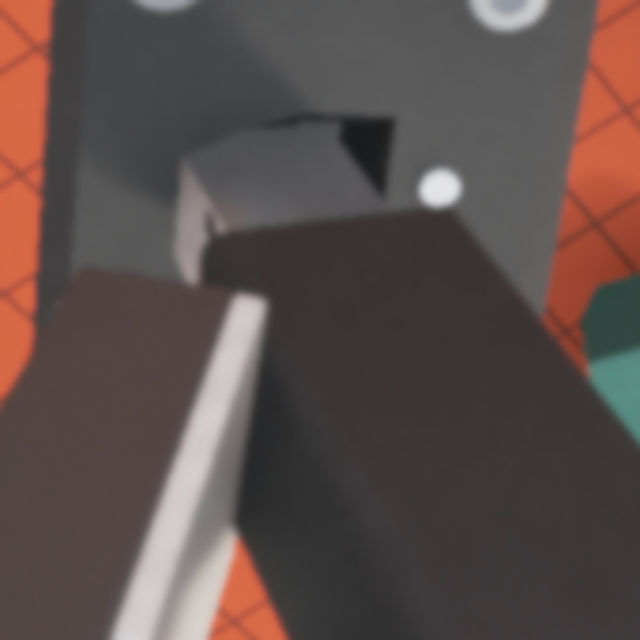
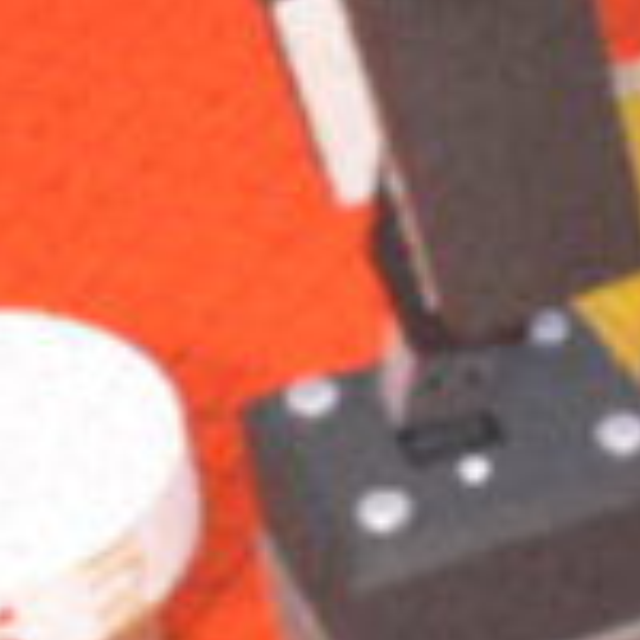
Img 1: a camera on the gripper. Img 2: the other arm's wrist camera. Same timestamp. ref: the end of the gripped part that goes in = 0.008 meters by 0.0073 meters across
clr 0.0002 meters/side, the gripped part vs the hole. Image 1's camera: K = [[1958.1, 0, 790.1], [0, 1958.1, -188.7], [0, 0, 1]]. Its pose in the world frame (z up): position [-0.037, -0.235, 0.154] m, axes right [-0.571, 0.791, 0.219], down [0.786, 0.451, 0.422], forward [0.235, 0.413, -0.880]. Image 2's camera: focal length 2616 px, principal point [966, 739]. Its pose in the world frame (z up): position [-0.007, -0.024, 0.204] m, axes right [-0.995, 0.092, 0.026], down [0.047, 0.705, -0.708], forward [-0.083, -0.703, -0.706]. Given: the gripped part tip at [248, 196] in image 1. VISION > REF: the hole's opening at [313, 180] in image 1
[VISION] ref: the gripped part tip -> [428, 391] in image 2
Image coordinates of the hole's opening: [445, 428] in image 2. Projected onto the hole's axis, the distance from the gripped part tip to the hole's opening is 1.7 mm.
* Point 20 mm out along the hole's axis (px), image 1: [315, 444]
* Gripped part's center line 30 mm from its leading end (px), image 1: [463, 541]
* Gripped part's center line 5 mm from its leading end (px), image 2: [436, 353]
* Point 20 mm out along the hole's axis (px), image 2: [416, 229]
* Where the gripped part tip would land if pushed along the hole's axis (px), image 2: [431, 406]
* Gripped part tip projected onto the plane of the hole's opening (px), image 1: [249, 178]

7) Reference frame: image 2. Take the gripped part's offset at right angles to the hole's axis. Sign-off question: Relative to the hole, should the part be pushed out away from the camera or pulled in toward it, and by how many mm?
In toward the camera, 3 mm

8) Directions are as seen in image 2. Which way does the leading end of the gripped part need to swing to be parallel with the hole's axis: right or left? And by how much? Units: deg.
Right, 12 deg

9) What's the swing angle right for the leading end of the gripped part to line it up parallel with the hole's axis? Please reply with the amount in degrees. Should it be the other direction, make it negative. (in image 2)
12

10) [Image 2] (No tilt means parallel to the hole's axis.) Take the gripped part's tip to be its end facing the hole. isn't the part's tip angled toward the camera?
no
